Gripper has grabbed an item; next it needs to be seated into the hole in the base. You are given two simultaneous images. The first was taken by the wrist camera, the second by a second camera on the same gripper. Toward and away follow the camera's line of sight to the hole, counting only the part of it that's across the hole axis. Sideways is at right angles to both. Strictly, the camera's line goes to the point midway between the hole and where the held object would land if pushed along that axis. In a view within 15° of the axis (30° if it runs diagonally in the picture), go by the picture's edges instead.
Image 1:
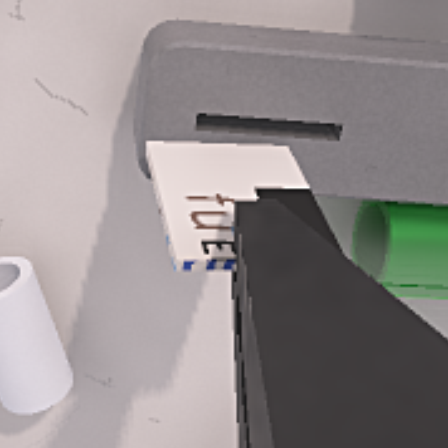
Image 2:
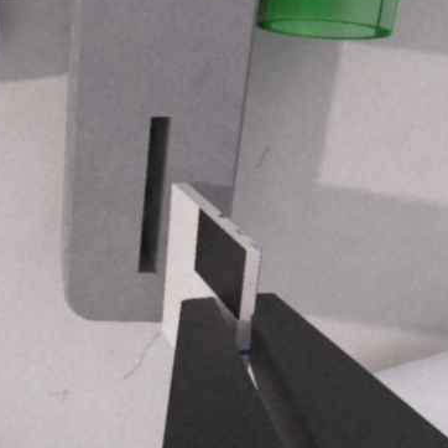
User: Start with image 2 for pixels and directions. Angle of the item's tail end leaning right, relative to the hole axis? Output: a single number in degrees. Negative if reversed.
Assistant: 8

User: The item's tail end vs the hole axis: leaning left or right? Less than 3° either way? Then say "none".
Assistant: right

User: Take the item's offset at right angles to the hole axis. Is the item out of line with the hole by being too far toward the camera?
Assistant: No

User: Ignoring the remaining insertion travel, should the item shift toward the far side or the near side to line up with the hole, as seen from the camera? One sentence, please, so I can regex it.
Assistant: It should shift toward the near side.

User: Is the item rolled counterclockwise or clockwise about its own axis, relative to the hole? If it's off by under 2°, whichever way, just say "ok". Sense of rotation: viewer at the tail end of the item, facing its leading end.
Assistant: ok

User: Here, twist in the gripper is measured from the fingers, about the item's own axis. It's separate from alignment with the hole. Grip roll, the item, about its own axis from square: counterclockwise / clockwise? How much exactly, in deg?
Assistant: clockwise, 6°
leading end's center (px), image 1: [216, 148]
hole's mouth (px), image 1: [269, 127]
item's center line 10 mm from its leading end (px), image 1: [228, 180]
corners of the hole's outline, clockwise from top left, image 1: [197, 113], [343, 124], [339, 141], [194, 130]
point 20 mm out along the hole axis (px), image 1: [296, 177]
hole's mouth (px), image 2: [153, 198]
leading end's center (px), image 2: [173, 258]
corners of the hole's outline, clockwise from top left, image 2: [150, 116], [171, 117], [156, 273], [137, 273]
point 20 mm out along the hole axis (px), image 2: [173, 247]
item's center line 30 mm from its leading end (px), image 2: [238, 335]
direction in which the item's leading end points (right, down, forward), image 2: [-0.16, -0.39, 0.91]
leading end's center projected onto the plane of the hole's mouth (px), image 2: [170, 252]
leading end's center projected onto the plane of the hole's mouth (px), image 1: [214, 142]

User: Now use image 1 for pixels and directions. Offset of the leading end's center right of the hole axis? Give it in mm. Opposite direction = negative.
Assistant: -9.3

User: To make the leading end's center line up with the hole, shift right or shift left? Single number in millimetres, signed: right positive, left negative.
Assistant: 9.3
